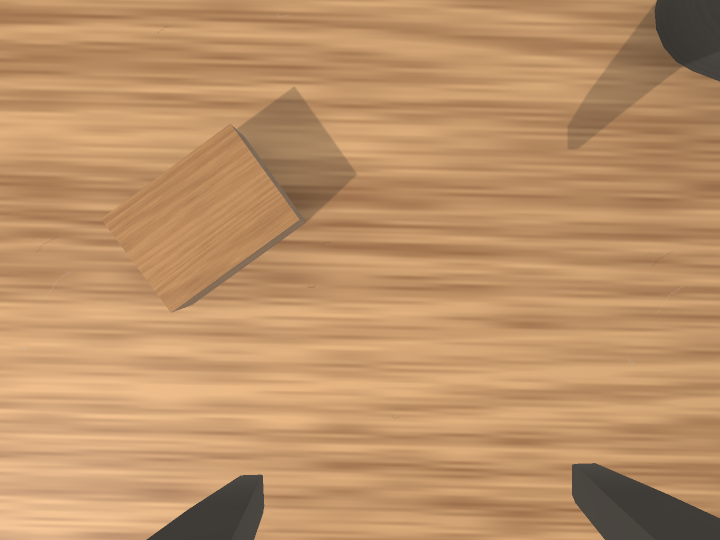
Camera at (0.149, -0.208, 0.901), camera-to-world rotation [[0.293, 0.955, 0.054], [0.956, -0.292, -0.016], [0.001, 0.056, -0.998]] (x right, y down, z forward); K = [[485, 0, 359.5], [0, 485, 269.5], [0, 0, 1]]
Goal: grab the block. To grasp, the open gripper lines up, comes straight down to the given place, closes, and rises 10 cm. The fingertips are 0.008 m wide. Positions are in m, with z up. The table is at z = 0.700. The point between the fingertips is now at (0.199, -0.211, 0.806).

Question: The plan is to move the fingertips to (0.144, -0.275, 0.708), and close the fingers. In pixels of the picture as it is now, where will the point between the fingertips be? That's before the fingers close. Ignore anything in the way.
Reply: (194, 280)

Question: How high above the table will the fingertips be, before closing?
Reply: 0.008 m

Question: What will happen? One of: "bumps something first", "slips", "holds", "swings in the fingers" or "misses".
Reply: slips
